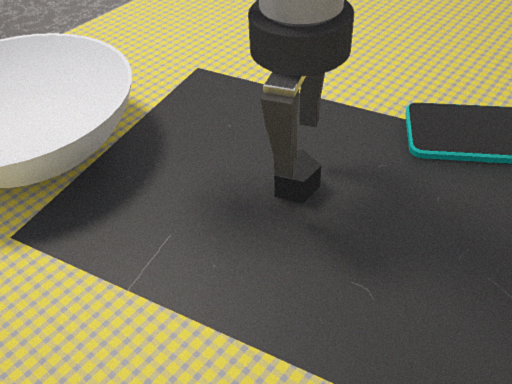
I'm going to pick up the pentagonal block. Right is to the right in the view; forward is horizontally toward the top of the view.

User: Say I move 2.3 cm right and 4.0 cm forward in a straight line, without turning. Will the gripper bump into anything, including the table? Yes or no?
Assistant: No
